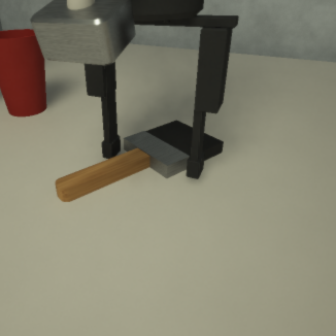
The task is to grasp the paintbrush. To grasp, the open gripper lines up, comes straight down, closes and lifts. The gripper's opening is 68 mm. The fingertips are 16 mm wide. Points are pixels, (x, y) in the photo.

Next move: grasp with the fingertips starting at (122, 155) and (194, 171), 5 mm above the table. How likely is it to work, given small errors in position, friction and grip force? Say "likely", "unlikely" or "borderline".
likely
